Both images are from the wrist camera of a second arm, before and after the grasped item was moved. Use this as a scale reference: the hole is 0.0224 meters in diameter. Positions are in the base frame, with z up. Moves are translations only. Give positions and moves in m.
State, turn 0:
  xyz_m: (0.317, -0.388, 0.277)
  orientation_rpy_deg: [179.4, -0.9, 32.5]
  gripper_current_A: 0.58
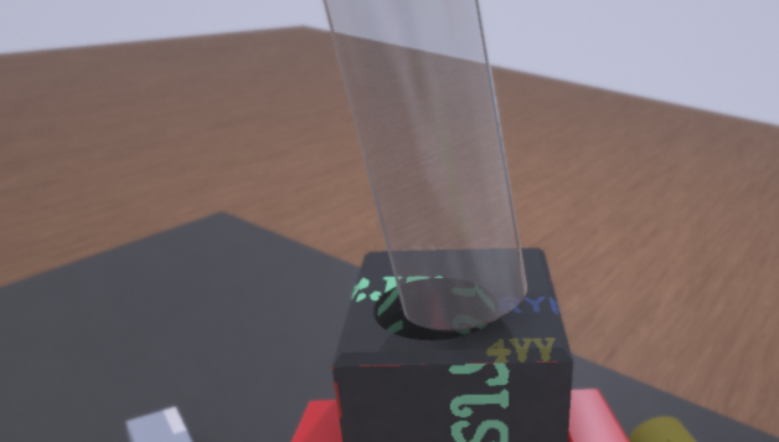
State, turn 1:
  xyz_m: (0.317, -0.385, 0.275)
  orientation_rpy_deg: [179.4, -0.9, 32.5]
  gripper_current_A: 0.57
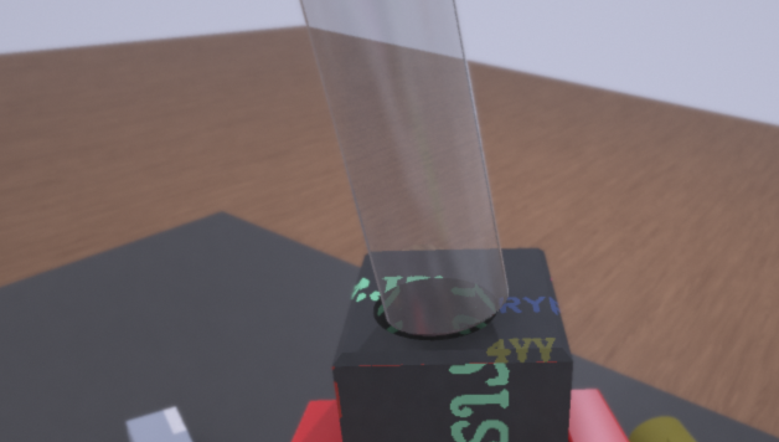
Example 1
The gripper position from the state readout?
(0.317, -0.385, 0.275)

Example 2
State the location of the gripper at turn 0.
(0.317, -0.388, 0.277)
